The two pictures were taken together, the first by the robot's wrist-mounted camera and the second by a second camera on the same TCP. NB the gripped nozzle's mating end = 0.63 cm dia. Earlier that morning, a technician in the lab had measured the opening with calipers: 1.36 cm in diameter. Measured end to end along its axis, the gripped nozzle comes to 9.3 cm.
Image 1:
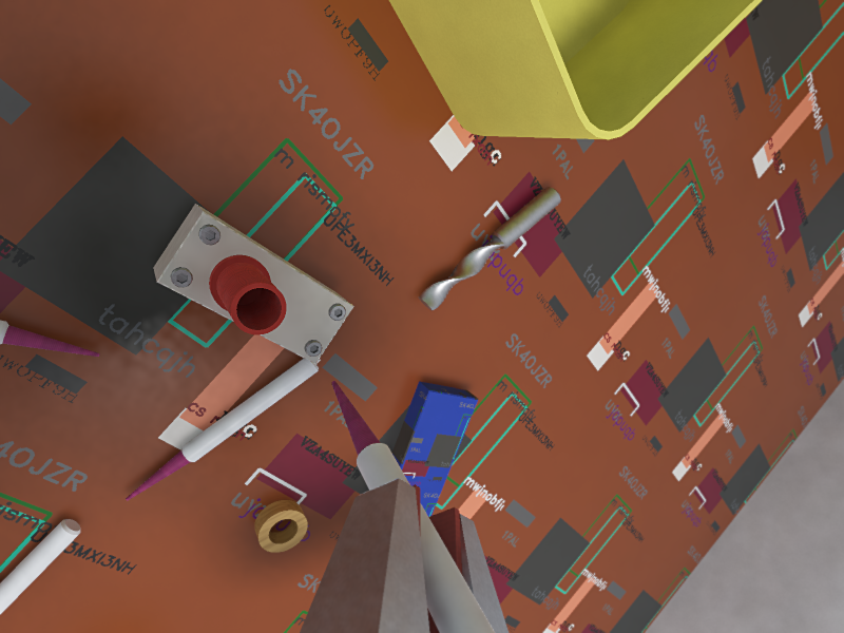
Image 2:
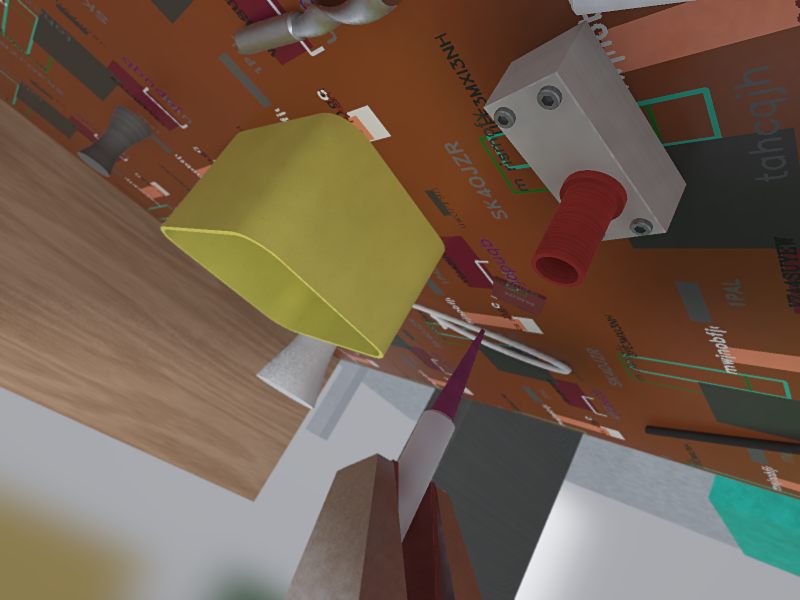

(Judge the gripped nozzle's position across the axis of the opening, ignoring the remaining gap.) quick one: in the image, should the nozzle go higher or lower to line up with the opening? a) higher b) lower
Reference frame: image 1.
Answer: a
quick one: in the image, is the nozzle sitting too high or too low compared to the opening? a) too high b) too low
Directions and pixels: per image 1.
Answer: b
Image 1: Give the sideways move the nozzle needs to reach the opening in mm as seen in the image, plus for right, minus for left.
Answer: -11.4 mm
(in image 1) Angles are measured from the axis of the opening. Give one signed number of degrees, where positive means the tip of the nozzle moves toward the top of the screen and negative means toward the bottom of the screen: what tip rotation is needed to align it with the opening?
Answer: -13
